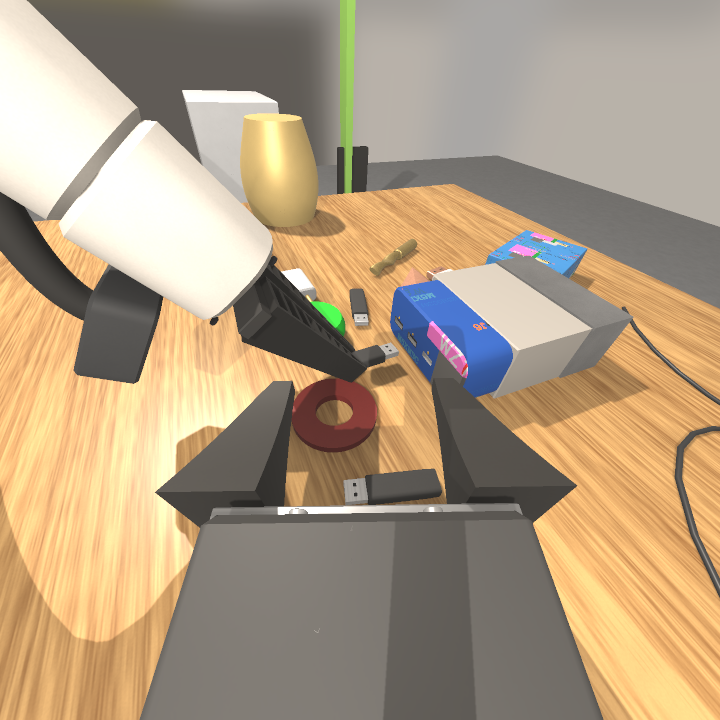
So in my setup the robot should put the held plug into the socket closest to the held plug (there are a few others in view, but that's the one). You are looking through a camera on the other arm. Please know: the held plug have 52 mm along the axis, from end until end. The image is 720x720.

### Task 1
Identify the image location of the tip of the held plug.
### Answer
x=394, y=348

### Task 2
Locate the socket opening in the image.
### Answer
x=412, y=339

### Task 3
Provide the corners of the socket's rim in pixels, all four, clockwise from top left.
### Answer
x=408, y=332, x=416, y=342, x=415, y=347, x=407, y=337

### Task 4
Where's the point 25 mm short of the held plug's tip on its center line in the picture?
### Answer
x=365, y=358

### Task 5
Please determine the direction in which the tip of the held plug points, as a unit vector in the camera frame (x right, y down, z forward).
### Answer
[0.90, -0.28, 0.34]

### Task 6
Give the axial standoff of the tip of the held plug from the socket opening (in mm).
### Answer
14.7 mm

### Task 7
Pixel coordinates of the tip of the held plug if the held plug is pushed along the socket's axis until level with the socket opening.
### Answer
x=411, y=344

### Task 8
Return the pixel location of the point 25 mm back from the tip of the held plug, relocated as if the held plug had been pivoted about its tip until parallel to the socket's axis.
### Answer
x=364, y=356

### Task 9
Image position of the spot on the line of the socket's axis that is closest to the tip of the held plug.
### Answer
x=395, y=343

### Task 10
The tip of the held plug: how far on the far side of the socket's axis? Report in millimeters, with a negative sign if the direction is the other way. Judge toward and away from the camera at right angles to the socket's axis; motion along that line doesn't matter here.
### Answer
2.6

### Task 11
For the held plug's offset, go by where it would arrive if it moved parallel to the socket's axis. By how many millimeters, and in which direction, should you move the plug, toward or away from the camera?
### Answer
2.6 mm toward the camera

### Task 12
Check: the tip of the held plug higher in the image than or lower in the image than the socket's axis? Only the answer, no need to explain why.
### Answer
lower

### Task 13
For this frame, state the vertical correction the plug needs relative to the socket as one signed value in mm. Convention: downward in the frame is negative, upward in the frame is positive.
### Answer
+3.7 mm

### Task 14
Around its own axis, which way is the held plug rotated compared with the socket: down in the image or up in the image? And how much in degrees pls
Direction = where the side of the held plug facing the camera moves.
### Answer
Hard to tell from this view: somewhere between 8.0° up and 22.0° down. I'd look again from closer, or from another side.
